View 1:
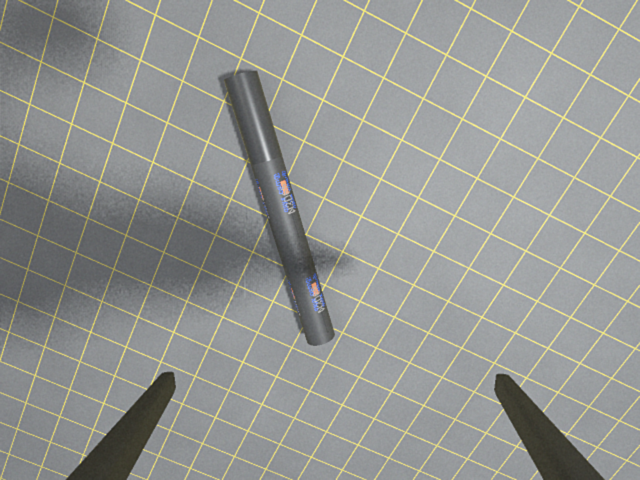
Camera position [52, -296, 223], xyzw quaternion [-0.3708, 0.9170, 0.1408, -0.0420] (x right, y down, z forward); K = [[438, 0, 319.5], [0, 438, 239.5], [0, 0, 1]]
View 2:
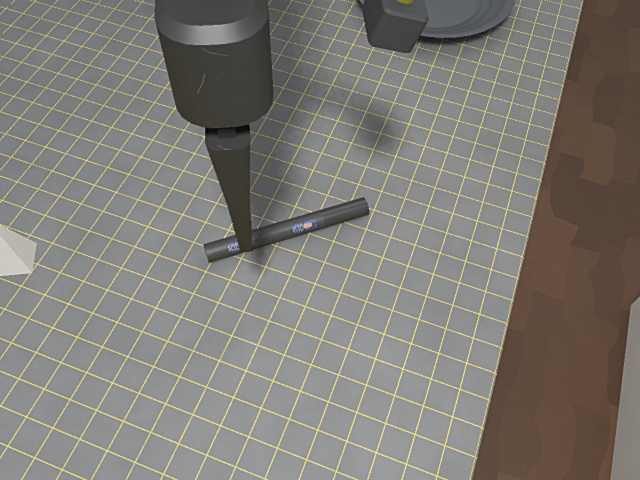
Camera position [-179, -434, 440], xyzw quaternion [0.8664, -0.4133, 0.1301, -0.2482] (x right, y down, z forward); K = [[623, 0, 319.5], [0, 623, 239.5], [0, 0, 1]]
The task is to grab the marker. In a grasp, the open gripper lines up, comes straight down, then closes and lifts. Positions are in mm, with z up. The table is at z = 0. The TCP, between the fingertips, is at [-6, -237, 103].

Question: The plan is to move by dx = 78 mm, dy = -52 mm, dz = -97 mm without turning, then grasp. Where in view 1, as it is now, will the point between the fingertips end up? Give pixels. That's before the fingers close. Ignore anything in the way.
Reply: [291, 87]

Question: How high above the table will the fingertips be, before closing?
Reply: 7 mm

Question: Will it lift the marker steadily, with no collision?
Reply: Yes.

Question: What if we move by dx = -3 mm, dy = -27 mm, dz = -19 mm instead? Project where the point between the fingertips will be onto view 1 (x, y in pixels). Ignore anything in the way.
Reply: [394, 307]

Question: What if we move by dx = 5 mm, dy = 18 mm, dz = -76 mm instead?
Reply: [299, 305]

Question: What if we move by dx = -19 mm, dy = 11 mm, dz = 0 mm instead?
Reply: [350, 437]

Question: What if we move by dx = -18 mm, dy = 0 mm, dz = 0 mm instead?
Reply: [373, 416]

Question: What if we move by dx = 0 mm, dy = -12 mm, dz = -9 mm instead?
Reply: [358, 342]

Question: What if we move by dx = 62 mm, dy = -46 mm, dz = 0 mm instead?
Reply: [289, 135]

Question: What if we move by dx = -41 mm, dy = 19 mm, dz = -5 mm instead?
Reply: [378, 478]
